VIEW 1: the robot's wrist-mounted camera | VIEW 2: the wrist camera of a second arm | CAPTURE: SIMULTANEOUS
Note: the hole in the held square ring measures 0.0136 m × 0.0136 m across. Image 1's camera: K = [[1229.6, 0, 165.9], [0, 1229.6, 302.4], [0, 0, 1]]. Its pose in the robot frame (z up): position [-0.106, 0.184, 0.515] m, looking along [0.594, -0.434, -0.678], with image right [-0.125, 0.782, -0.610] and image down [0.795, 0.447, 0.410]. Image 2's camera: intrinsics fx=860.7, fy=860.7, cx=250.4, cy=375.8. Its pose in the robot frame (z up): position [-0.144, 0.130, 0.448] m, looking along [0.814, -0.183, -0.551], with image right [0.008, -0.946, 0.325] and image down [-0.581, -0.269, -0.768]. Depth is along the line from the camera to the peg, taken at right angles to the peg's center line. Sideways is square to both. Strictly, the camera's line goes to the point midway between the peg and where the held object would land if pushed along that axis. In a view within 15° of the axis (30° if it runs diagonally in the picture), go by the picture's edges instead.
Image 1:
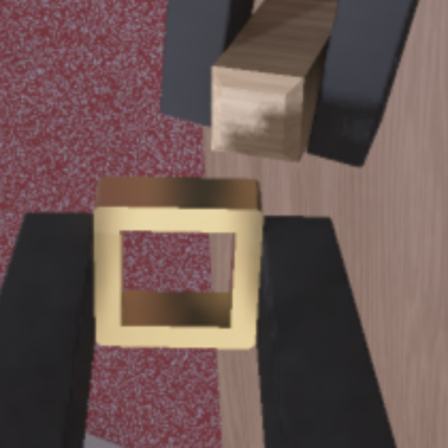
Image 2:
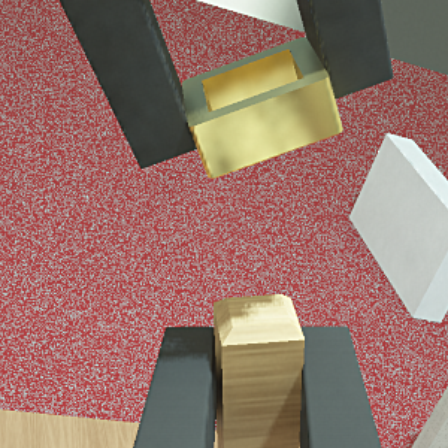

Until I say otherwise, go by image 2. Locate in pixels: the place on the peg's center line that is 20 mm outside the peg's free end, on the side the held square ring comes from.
[258, 193]
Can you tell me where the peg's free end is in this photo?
[257, 310]
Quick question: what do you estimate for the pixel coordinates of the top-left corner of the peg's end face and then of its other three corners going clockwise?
[226, 297], [280, 294], [290, 323], [232, 327]
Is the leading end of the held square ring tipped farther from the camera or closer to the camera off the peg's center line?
Farther
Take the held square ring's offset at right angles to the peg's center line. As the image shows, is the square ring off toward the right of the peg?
Yes
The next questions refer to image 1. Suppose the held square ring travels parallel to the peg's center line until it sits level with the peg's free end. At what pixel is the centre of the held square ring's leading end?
[238, 150]
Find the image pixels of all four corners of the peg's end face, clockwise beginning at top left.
[221, 86], [285, 95], [282, 154], [220, 145]
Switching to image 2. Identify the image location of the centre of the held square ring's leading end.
[267, 131]
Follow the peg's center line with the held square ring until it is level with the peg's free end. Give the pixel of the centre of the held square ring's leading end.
[264, 293]
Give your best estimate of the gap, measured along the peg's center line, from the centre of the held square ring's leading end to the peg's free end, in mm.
27.4 mm
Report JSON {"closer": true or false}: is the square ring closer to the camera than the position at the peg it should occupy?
{"closer": false}
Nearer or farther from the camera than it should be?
farther
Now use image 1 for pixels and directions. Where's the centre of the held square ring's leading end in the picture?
[177, 245]
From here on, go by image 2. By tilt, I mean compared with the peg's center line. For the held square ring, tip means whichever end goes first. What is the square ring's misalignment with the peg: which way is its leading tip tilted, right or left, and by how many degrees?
Right, 18 degrees
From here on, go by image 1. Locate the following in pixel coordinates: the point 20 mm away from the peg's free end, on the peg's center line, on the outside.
[210, 186]
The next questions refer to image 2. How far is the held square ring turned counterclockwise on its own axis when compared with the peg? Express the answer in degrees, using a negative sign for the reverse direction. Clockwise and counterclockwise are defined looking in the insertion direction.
-1
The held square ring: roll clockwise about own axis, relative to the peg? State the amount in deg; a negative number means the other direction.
1
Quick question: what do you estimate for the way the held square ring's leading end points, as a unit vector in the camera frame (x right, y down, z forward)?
[0.30, 0.74, 0.59]
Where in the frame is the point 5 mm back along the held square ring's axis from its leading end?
[256, 99]
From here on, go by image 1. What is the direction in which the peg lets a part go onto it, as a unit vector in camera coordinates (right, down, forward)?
[0.32, -0.53, 0.78]
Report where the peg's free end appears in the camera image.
[252, 120]
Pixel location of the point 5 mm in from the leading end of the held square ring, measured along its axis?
[177, 266]
